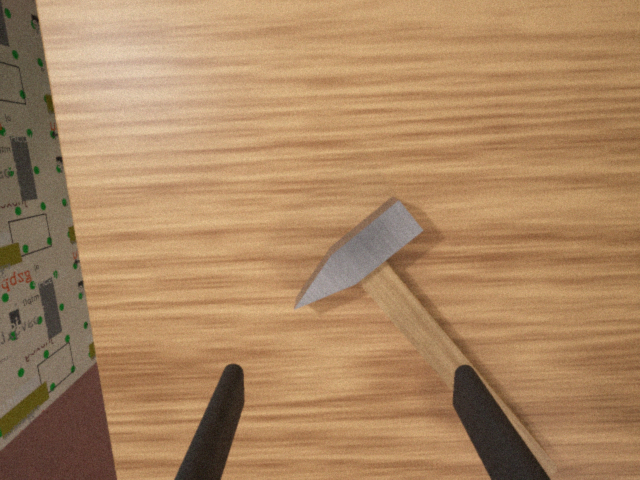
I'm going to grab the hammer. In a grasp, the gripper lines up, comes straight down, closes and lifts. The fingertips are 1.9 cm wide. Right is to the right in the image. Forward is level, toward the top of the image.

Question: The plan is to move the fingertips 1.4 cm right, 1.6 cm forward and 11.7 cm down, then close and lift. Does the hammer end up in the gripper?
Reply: Yes

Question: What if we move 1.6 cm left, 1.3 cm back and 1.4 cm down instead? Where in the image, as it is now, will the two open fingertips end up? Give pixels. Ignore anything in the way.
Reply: (212, 396) and (401, 397)

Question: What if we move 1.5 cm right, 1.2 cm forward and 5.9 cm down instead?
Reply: (295, 301) and (449, 302)

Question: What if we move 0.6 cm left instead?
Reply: (226, 386) and (435, 388)

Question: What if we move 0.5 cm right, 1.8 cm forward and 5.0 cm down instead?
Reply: (273, 295) and (435, 296)
